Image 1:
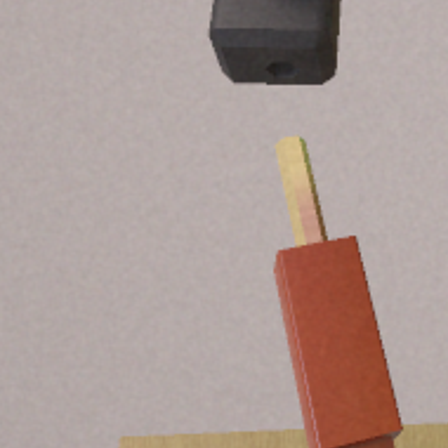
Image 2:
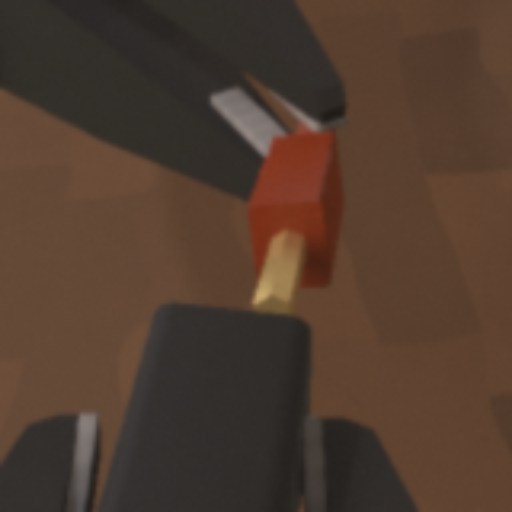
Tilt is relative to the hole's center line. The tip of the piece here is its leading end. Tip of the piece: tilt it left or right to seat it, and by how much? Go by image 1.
Right by 16°
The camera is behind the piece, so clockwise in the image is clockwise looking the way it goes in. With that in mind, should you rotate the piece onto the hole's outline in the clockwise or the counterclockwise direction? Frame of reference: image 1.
Rotate it in the counterclockwise direction.
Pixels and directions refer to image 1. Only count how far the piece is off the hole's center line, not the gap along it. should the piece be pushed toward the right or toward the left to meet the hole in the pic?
toward the left
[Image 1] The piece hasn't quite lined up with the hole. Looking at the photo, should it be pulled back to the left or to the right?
It should be pulled back to the left.
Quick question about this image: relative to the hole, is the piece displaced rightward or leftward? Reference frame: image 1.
It's displaced rightward.
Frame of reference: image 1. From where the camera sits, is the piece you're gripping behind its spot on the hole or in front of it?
Behind
